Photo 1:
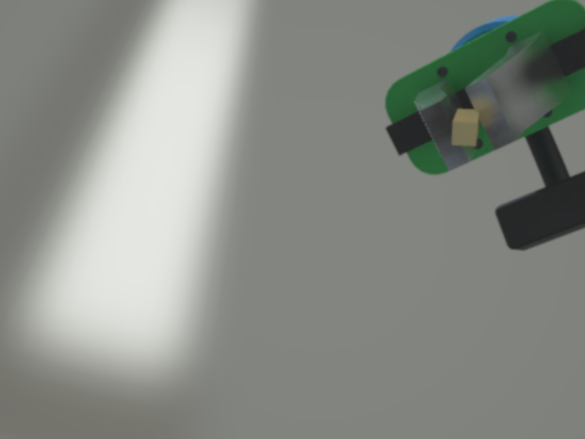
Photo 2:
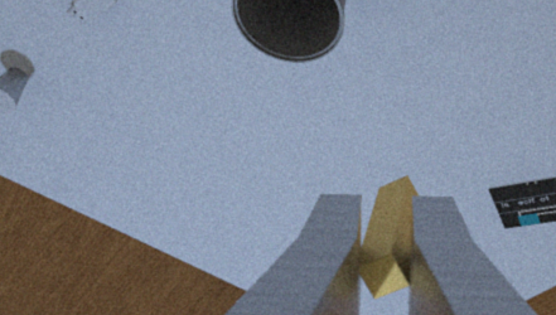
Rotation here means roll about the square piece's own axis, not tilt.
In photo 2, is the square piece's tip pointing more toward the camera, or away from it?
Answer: away
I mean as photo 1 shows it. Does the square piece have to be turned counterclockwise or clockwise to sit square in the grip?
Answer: counterclockwise
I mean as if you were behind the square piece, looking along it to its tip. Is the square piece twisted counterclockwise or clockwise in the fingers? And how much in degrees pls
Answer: counterclockwise, 29°
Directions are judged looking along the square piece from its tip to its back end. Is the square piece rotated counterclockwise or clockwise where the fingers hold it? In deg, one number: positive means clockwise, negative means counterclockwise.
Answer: 29
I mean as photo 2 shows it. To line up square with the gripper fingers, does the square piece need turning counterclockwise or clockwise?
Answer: clockwise
